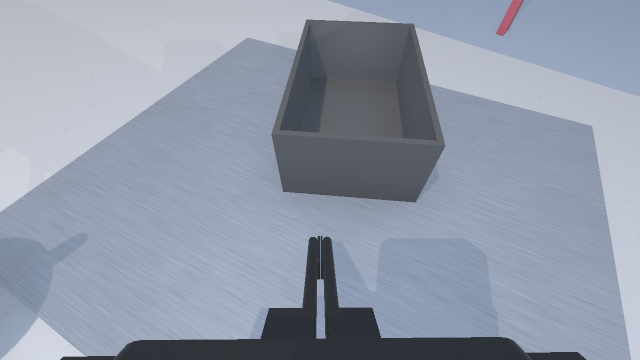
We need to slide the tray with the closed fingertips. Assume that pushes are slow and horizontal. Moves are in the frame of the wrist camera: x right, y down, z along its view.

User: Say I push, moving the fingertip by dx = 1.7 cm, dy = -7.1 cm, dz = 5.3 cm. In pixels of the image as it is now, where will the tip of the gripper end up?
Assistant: (341, 137)

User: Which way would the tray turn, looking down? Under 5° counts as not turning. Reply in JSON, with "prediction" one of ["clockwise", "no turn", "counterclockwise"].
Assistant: {"prediction": "no turn"}

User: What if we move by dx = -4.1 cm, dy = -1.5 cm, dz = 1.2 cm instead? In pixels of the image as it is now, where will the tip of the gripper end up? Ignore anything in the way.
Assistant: (254, 215)

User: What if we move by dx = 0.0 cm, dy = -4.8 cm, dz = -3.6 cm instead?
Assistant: (320, 155)
